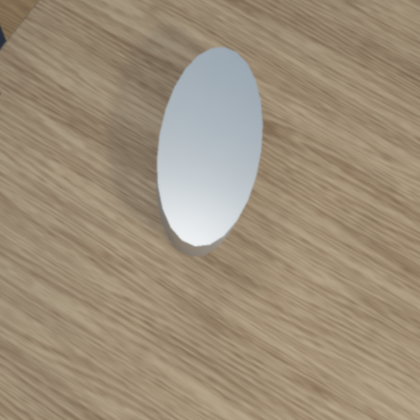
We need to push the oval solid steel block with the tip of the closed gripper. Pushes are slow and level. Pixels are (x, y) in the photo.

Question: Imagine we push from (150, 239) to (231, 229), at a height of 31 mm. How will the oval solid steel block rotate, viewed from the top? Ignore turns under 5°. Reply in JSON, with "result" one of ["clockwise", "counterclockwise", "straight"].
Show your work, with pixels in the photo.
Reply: In the photo, it goes mostly right.
The center of mass is at (207, 151). Projected to the push's height, it's at (209, 144).
The push's line passes below the center of mass.
Pushing right, below the center of mass, turns it counterclockwise.
Answer: {"result": "counterclockwise"}
